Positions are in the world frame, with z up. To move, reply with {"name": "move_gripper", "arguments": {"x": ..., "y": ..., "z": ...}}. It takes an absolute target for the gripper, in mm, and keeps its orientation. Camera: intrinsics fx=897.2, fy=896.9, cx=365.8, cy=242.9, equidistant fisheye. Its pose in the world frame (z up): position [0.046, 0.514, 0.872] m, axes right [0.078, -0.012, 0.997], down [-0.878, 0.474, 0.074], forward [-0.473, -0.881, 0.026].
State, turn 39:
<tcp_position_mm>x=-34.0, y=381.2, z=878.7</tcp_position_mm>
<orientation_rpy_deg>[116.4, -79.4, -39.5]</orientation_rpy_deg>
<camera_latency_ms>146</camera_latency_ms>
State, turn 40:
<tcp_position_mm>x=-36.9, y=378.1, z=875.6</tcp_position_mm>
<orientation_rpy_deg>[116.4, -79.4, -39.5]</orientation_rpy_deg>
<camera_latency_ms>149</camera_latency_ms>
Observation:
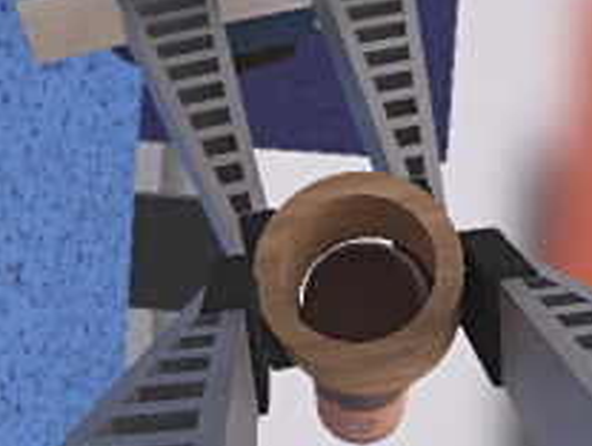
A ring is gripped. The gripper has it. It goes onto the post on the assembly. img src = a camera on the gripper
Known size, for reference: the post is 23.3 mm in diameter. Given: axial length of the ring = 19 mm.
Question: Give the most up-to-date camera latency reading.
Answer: 149 ms

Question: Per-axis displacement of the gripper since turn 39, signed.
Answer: x=-2.9, y=-3.1, z=-3.1
